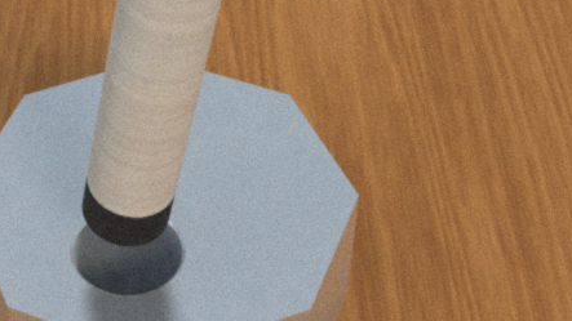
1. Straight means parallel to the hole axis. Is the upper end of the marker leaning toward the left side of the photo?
No

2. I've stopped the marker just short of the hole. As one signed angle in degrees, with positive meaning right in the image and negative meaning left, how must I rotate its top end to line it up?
-7.7°

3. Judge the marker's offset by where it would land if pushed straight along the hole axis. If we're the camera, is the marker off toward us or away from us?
toward us

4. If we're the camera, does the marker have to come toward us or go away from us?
away from us

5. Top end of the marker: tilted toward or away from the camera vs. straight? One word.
toward

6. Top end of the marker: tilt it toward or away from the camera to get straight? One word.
away
